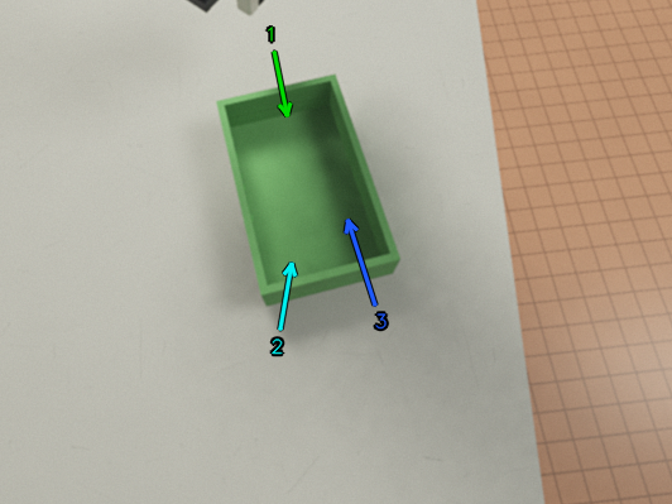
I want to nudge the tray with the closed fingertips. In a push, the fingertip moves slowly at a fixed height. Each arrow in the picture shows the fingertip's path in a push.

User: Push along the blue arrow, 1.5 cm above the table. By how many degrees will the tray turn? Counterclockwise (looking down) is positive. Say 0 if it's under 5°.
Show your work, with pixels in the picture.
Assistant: The push goes from [374, 304] to [348, 221].
In the picture, it goes mostly up.
The center of mass is at [302, 188]. Projected to the push's height, it's at [302, 183].
The push's line passes right of the center of mass.
Pushing up, right of the center of mass, turns it counterclockwise.
Answer: 14
